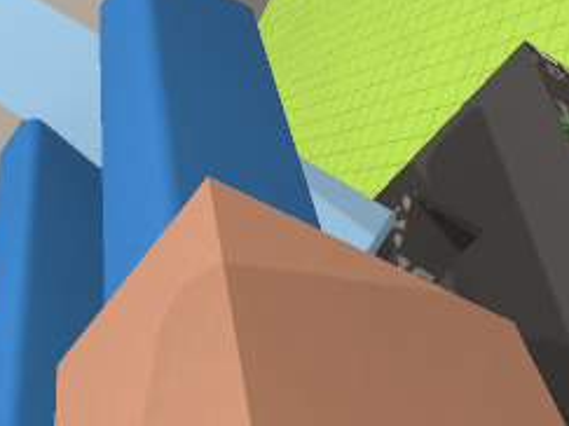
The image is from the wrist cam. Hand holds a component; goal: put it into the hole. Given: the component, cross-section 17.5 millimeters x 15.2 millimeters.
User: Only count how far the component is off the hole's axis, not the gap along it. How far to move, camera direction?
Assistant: 5 mm away from the camera.

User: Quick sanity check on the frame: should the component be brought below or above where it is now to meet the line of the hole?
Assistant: Above

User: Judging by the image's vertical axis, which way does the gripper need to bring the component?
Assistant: Up

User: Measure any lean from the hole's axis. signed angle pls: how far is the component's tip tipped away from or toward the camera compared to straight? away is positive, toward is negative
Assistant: -15°

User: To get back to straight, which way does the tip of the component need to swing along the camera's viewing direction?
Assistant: Away from the camera

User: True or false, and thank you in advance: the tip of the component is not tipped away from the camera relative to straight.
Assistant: True
